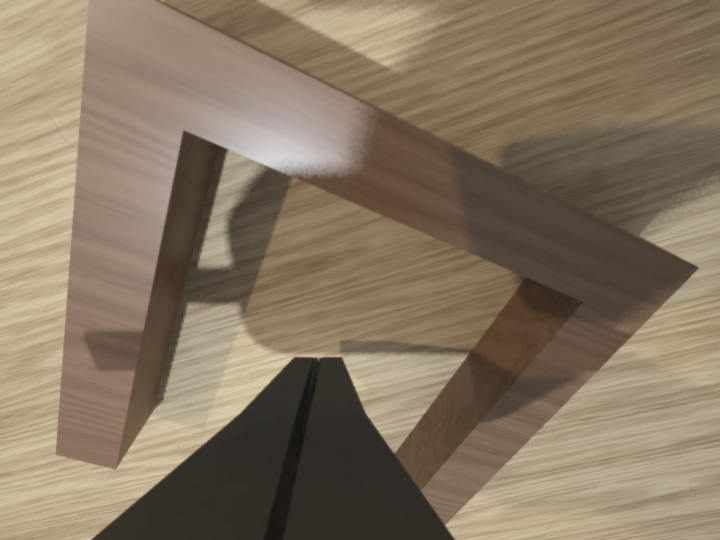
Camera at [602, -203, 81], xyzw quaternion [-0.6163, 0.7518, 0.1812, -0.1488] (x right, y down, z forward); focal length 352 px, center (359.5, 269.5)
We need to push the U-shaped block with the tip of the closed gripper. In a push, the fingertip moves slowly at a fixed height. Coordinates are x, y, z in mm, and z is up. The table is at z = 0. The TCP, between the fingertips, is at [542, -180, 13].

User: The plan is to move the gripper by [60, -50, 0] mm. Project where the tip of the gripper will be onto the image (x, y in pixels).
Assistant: [525, 49]

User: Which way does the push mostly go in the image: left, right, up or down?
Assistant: up

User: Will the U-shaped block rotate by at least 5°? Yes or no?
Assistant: No

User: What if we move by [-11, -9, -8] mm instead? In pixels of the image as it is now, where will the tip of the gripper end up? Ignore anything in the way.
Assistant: [363, 372]

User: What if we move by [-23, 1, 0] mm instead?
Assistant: [336, 429]

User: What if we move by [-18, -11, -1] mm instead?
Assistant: [375, 408]
